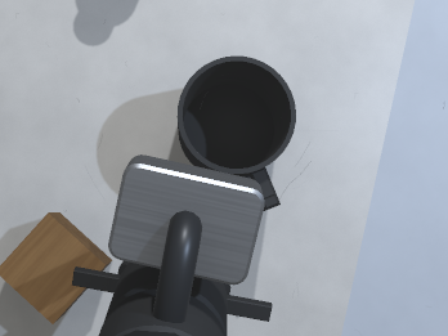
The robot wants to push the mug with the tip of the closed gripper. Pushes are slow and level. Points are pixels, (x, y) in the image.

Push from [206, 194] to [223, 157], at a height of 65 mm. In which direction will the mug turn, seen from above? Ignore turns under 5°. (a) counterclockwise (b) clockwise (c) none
c
